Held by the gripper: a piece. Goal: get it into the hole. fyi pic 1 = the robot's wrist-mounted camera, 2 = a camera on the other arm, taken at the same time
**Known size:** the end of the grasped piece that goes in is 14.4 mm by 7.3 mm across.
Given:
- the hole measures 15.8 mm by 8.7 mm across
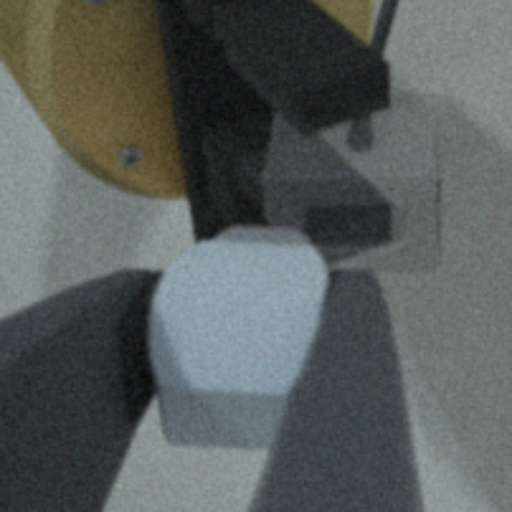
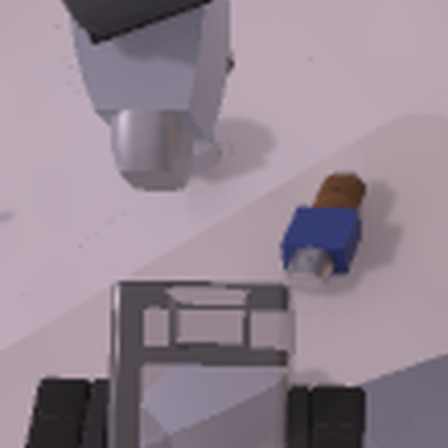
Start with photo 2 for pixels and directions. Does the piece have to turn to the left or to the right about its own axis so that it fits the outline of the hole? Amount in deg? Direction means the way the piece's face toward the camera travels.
right, 3°
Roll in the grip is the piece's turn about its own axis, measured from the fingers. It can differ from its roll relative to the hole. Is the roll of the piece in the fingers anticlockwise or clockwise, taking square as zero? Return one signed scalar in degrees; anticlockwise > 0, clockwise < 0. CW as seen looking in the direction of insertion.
-3
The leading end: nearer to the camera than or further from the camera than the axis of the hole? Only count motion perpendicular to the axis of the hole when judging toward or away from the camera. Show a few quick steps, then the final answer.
Photo 2: leading end at x=153, y=181, hole at x=211, y=297
Photo 1: leading end at x=266, y=244, hole at x=354, y=227
Let g be the gap along the axis, d the offset away from photo 2's camera, and s the offset to the right in photo 2
s ≈ -7.0 mm
In photo 2 it looks 12.5 mm out along the axis: 0.99 g - 0.13 d = 12.5
In photo 1 it looks -12.2 mm across the axis (right is positive): 0.98 d + 0.21 s = -12.2
Solving: g = 11.2 mm, d = -10.9 mm
So: nearer
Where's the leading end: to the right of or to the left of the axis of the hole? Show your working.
Leading end at x=153, y=181, hole at x=211, y=297
Gap along the axis ≈ 11.2 mm
Pushed straight in, it lands at x=149, y=281
Its miss has a component of 62.9 px to the left
Scale that way ≈ 8.98 px/mm
Offset = 62.9 / 8.98 = 7.0 mm
So: left
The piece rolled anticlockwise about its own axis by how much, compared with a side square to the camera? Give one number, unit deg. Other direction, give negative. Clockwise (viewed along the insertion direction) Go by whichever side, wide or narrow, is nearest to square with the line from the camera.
-11
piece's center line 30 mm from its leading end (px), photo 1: x=231, y=395
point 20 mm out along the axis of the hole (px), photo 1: x=347, y=316
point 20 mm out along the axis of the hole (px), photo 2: x=217, y=131
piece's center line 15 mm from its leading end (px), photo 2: x=154, y=47
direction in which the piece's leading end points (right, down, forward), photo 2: [0.00, 1.00, -0.09]
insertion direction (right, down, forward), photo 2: [-0.02, 0.99, -0.12]
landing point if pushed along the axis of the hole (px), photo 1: x=273, y=197
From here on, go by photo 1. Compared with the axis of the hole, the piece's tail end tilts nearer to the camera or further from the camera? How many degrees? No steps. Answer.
nearer, 1°
